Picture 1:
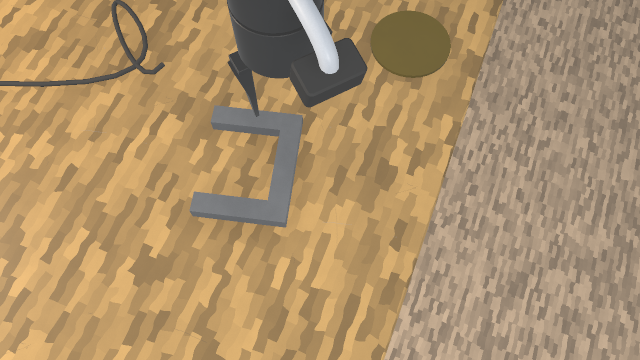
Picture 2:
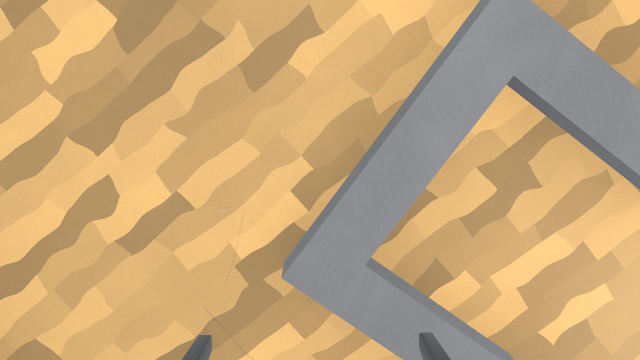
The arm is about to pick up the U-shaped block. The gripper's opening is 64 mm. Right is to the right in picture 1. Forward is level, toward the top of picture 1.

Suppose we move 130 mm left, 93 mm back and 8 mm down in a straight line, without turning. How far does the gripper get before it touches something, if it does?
All the way
